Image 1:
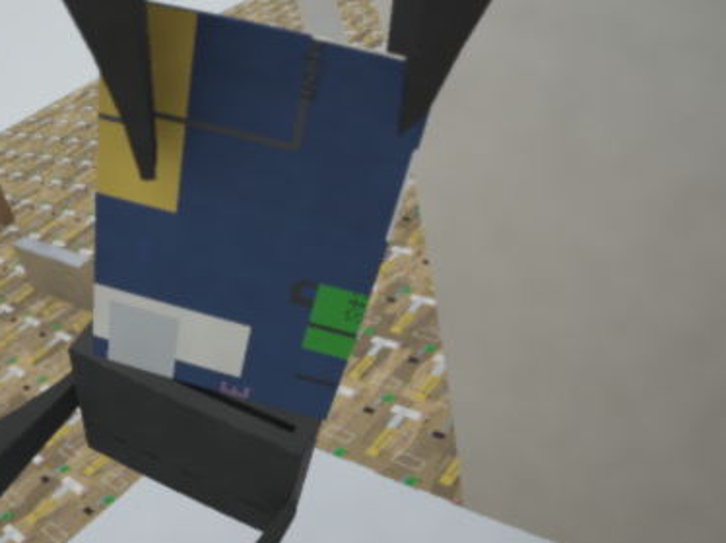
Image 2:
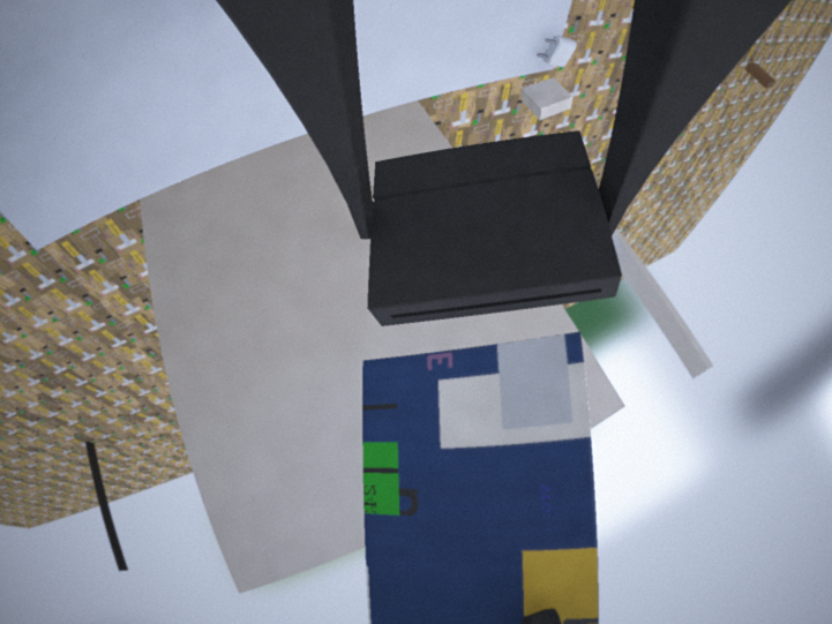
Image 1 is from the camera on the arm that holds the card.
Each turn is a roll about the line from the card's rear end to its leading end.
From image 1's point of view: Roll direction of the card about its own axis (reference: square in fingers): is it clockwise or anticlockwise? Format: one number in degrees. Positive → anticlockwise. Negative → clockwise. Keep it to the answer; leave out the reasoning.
-17
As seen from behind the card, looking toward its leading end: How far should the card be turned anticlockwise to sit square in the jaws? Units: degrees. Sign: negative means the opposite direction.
17
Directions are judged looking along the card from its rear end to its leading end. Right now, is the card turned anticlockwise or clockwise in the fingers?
clockwise
